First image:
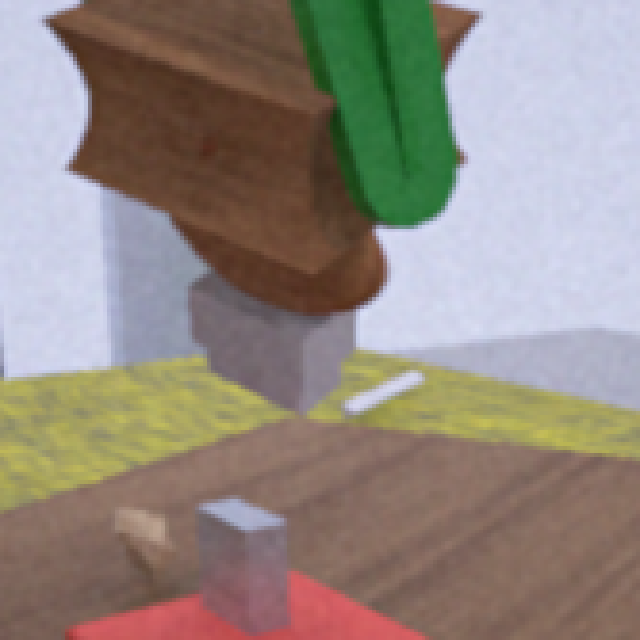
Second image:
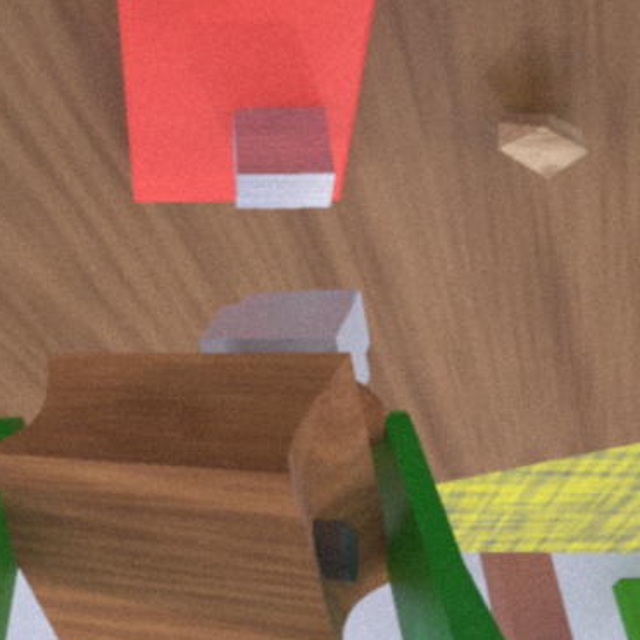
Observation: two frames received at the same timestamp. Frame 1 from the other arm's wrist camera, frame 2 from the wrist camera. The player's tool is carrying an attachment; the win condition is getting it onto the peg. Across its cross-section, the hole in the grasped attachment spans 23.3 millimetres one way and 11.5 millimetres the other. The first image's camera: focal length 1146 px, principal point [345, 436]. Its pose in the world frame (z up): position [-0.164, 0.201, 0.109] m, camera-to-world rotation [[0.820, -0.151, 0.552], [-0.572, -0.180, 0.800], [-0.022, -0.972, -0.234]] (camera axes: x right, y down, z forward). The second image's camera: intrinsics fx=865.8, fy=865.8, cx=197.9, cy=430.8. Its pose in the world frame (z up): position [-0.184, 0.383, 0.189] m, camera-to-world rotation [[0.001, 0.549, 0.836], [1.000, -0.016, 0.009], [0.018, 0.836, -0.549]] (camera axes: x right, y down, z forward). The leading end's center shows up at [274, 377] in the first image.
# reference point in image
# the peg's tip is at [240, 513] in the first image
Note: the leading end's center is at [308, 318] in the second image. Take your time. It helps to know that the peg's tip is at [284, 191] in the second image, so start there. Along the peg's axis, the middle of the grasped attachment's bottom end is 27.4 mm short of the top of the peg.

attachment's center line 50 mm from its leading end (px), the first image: [269, 168]
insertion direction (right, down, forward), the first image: [0.02, 0.97, 0.23]
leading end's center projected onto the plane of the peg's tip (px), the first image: [278, 499]
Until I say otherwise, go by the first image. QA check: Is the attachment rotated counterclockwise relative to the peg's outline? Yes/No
Yes
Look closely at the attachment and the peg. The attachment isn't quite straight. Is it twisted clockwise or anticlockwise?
anticlockwise
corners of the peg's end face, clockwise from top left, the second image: [237, 174], [335, 173], [329, 207], [236, 208]
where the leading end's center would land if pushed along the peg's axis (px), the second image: [297, 230]
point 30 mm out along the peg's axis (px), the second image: [295, 290]
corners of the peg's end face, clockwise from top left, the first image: [196, 506], [235, 498], [286, 521], [246, 530]
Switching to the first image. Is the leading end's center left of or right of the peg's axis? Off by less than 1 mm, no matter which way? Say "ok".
right
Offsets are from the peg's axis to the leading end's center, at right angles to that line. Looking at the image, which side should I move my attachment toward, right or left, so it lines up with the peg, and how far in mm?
Left, 8.4 mm
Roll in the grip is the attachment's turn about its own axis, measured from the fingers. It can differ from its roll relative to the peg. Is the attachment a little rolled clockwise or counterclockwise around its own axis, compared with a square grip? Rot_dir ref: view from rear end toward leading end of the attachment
counterclockwise
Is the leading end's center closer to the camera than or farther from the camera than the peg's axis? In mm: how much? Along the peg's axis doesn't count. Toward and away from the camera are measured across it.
farther, 9.6 mm
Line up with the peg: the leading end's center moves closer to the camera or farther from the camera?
closer
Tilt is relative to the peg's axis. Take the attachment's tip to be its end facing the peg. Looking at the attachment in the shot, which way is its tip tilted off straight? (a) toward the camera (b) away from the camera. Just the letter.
b
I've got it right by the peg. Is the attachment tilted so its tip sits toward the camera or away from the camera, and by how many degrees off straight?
Tip away from the camera, 28°
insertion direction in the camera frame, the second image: [-0.02, -0.84, 0.55]
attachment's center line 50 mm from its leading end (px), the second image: [222, 464]
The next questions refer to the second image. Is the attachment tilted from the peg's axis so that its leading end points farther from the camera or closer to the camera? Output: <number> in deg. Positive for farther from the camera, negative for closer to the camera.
+19
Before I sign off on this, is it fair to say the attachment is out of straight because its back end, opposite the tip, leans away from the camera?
No
